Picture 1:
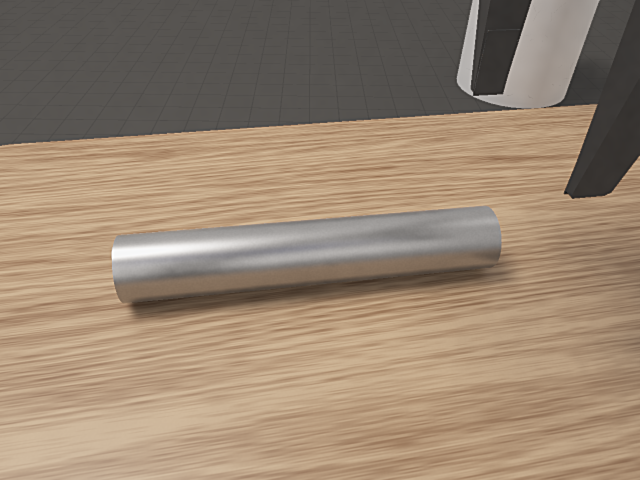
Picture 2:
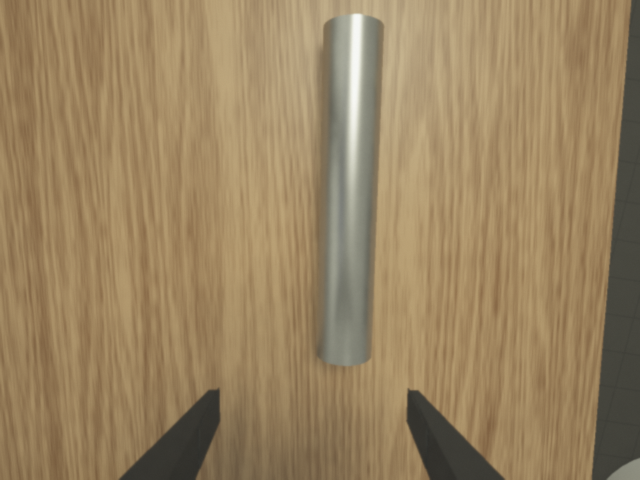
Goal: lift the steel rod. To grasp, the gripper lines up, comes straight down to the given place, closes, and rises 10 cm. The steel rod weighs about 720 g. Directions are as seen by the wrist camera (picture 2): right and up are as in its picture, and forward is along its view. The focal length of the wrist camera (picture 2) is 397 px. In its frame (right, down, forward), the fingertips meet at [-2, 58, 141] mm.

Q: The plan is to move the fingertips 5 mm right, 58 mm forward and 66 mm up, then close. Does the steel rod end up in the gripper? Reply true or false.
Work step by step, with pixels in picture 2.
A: Open fingertips: [259, 223] and [391, 224]
Their height above the table: 6 mm
Way in: clear.
The fingers overlap it by 21 mm from their tips.
Width at the pads: 27 mm
Once gripped, the pads press on it head-on.
Weight: about 720 g
Center of mass: [348, 198], 13 mm horizontally from the middle of where it's gripped
The pads can hold that.
Answer: true

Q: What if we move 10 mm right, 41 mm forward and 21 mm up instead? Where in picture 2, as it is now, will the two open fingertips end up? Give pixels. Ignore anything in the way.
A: [265, 321] and [410, 322]

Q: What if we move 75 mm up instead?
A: [220, 190] and [406, 192]

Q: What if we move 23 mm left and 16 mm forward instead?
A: [172, 387] and [340, 387]

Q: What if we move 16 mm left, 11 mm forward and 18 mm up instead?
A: [184, 345] and [358, 346]

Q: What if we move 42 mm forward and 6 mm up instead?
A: [242, 353] and [387, 353]

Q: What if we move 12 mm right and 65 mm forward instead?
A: [275, 352] and [403, 352]

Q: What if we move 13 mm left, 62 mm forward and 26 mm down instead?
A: [224, 405] and [354, 405]
